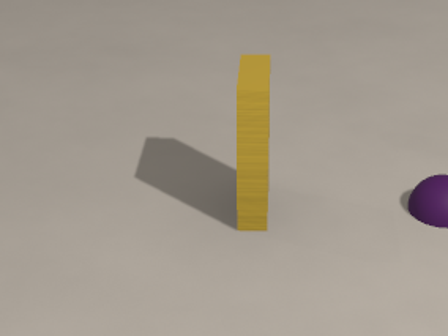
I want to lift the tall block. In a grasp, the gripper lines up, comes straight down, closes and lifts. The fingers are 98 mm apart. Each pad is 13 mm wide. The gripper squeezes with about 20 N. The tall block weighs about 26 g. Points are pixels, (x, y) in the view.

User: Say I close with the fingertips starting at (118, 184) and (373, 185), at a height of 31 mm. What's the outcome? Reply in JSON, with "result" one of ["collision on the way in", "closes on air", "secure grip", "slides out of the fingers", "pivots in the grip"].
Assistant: {"result": "closes on air"}
